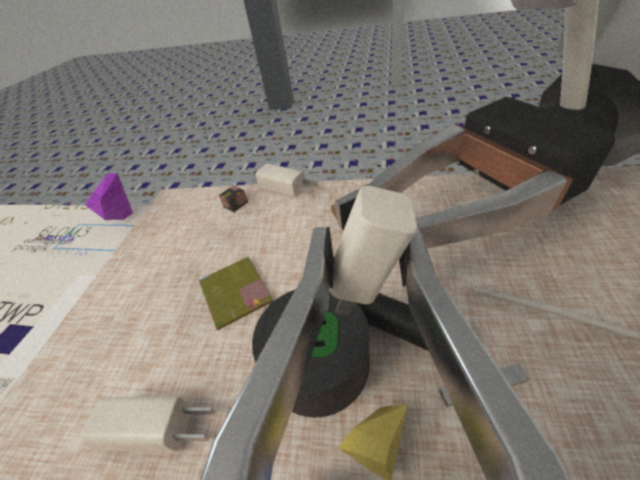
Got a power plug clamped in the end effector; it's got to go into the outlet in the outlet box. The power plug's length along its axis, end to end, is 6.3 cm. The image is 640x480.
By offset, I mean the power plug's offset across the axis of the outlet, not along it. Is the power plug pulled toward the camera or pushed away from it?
pushed
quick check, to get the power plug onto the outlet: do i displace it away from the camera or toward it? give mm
toward the camera, 2 mm
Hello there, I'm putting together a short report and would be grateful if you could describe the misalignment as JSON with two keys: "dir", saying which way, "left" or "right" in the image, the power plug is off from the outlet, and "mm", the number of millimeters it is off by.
{"dir": "right", "mm": 15}
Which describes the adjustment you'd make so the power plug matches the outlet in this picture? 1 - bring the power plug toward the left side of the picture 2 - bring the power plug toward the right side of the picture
1
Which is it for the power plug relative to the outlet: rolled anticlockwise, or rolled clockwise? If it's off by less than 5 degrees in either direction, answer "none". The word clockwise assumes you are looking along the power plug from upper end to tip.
none
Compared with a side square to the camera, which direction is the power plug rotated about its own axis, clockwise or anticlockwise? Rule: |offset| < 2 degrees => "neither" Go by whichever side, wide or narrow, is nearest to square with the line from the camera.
anticlockwise
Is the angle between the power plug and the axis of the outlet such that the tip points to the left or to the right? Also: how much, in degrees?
left, 19 degrees
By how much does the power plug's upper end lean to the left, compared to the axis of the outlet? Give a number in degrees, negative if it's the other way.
-19
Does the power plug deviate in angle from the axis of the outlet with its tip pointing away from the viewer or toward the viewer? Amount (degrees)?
away, 4 degrees
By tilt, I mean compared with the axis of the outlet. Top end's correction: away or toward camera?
away
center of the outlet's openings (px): (318, 332)
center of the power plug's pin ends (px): (341, 302)
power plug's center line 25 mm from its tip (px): (356, 271)
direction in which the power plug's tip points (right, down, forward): [-0.22, 0.68, 0.70]
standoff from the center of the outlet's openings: 20 mm
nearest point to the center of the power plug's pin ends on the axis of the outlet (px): (313, 311)
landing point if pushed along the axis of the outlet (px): (344, 323)
